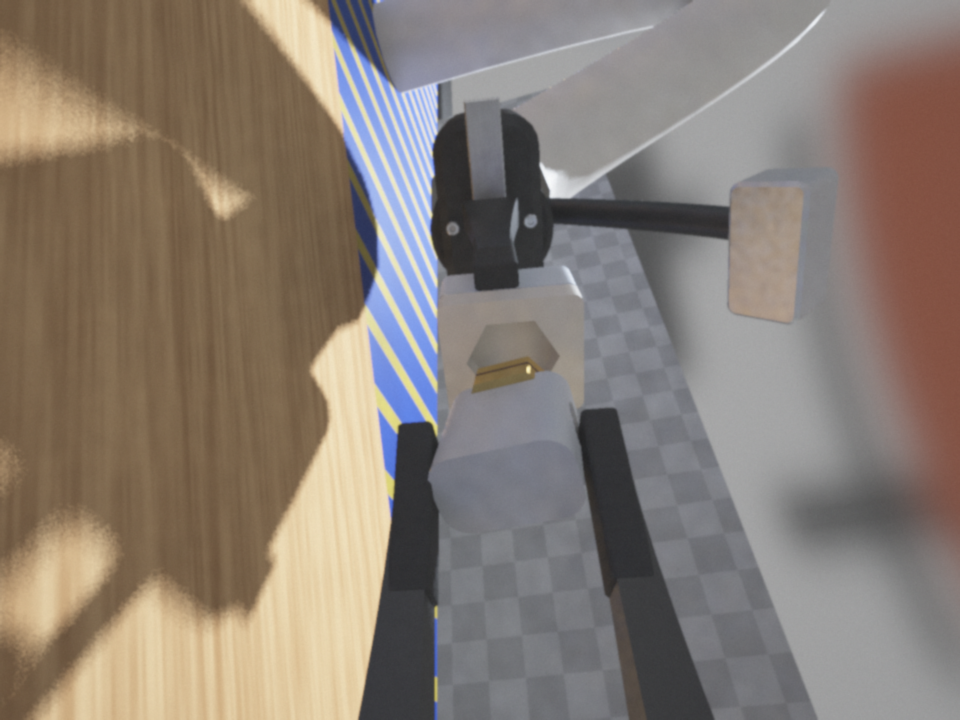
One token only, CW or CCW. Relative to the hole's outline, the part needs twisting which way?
CW
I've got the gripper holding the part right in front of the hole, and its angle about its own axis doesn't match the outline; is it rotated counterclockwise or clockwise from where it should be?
It's rotated 13° counterclockwise from where it should be.
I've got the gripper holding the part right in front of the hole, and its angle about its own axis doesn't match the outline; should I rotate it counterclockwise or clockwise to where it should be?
Rotate it 13° clockwise.
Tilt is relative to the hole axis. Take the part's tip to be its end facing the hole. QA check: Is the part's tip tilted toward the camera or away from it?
The tip is tilted 5° away from the camera.
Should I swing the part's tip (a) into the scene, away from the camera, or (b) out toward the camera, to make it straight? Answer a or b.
b
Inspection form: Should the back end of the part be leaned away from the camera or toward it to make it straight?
The back end should be leaned 5° away from the camera.
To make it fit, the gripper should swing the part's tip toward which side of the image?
Left
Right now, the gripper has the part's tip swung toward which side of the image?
Right
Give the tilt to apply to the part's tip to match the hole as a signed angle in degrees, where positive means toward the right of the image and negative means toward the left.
-6°
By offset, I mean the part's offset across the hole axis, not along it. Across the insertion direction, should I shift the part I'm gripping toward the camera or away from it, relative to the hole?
I should shift it toward the camera.
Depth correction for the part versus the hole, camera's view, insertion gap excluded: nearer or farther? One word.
nearer
